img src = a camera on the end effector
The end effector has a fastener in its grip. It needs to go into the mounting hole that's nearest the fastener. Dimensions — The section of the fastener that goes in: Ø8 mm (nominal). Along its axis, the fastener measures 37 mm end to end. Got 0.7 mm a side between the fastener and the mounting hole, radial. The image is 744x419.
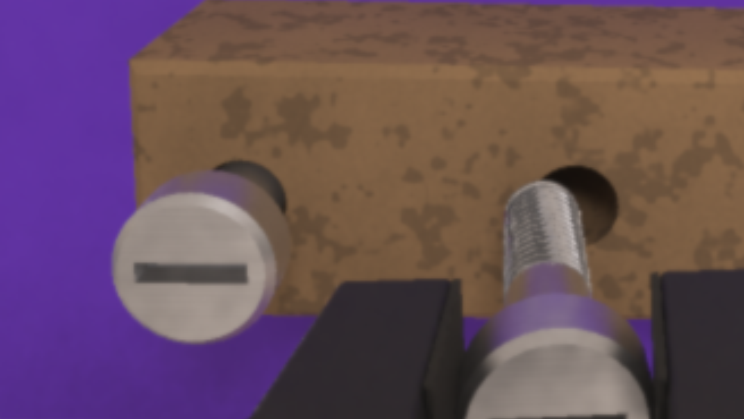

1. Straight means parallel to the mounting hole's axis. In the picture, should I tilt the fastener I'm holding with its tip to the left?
No
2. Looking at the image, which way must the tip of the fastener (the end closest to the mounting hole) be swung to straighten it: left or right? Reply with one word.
right
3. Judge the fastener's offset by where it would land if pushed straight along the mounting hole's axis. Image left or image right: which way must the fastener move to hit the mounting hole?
Image right
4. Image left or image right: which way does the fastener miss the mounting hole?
Image left
